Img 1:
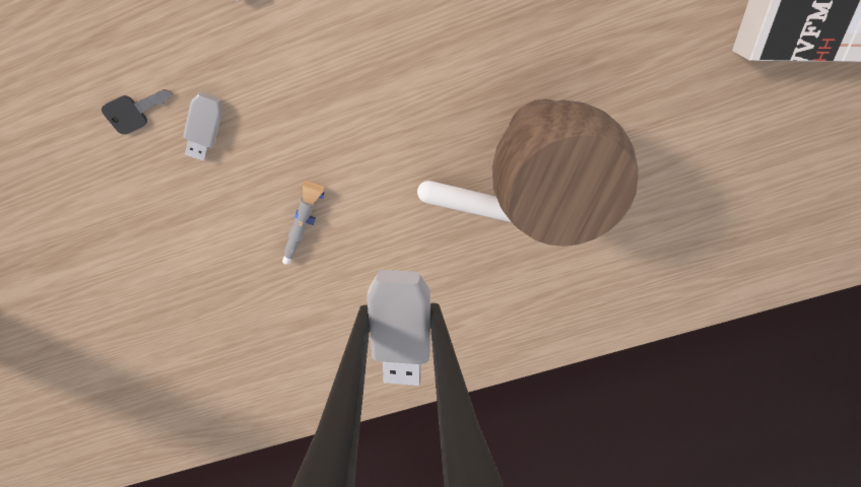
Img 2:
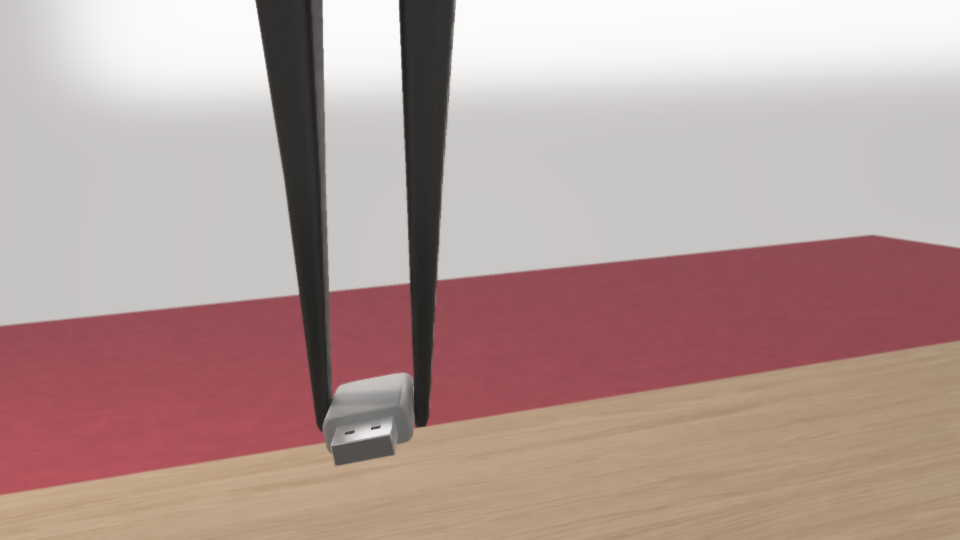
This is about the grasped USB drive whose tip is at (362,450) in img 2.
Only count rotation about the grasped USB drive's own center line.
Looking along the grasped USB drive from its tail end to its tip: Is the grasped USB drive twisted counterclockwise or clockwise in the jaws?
Clockwise
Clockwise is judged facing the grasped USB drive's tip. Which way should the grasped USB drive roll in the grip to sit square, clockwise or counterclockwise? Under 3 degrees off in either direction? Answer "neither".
Clockwise
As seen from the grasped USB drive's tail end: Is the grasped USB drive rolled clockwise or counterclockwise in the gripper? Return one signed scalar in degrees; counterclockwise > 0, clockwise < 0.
-9
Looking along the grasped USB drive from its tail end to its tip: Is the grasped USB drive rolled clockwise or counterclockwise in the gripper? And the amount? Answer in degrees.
9 degrees clockwise
